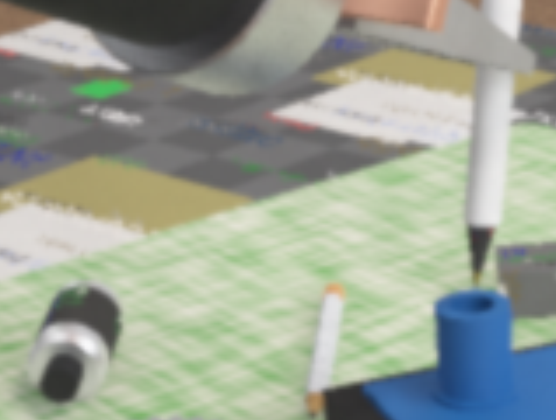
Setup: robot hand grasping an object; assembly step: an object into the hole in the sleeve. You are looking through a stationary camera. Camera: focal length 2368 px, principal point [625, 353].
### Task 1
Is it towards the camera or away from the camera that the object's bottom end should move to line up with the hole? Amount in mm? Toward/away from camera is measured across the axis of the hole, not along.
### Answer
Can't tell exactly from this view: probably between 1.0 mm towards and 10.0 mm away. A closer look or another angle would help.

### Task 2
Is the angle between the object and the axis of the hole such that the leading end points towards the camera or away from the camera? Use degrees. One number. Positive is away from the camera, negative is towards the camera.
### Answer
-4

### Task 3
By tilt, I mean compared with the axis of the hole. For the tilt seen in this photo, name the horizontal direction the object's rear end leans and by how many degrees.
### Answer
Right, 8°

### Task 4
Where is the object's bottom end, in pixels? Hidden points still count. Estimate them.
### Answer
[475, 286]

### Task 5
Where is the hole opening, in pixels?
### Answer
[472, 304]

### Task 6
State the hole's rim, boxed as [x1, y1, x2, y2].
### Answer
[449, 295, 495, 313]

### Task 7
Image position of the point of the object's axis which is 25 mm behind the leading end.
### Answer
[483, 203]

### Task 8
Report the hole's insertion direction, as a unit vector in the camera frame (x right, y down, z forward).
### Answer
[0.02, 0.91, 0.41]

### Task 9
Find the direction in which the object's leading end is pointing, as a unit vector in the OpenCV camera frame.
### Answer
[-0.11, 0.94, 0.33]

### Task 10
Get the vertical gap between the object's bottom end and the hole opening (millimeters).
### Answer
6.5

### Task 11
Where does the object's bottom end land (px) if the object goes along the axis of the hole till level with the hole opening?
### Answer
[476, 307]

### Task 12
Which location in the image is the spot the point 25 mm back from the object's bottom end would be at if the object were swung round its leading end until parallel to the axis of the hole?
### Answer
[471, 205]
